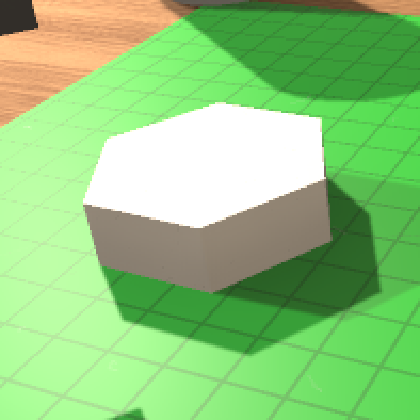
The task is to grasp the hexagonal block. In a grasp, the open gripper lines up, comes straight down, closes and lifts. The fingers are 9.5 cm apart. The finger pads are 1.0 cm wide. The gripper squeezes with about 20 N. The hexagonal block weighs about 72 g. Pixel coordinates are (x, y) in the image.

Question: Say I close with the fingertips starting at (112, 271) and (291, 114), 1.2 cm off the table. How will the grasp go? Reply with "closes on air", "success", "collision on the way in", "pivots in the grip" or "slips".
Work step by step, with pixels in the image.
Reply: Way in: clear.
The fingers overlap it by 0.9 cm from their tips.
Width at the pads: 6.5 cm
Once gripped, the pads press on it head-on.
Weight: about 72 g
Center of mass: (215, 188), 0.1 cm horizontally from the middle of where it's gripped
The pads can hold that.
Answer: success
